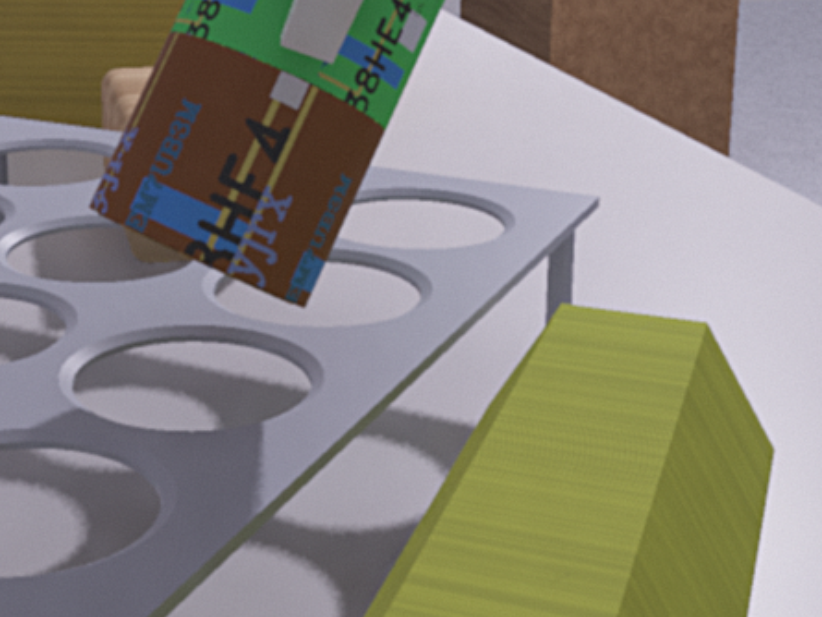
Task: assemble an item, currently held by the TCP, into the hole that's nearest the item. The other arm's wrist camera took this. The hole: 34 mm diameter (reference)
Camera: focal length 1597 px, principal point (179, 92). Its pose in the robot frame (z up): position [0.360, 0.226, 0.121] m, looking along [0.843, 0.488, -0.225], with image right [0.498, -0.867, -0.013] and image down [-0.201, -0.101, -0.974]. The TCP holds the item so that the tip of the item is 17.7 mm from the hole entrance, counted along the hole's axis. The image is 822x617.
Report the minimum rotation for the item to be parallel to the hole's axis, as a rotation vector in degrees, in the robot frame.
[-14, -27, 0]

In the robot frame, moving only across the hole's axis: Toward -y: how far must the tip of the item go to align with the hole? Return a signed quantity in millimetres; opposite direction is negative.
-1.5

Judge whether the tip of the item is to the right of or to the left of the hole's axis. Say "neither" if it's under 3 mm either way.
neither

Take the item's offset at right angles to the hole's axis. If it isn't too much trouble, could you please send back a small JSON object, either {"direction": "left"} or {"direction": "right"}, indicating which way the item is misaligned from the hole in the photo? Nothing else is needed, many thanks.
{"direction": "right"}

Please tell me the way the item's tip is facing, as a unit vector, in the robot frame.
[-0.46, 0.24, -0.86]

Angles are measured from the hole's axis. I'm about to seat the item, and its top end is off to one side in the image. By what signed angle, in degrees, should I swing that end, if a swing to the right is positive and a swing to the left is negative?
-25.5°

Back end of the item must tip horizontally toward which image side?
Left

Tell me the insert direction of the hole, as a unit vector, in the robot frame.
[0.00, 0.00, -1.00]

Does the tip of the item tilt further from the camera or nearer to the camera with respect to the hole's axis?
Nearer

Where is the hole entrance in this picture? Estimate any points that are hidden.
(191, 373)

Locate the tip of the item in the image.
(195, 259)

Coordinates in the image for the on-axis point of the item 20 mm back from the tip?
(255, 128)

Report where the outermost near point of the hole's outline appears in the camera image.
(191, 424)

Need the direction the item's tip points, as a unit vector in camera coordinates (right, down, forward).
[-0.42, 0.90, -0.08]

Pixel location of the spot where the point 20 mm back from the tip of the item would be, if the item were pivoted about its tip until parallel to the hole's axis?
(193, 118)

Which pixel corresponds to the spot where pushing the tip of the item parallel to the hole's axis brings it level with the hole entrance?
(196, 378)
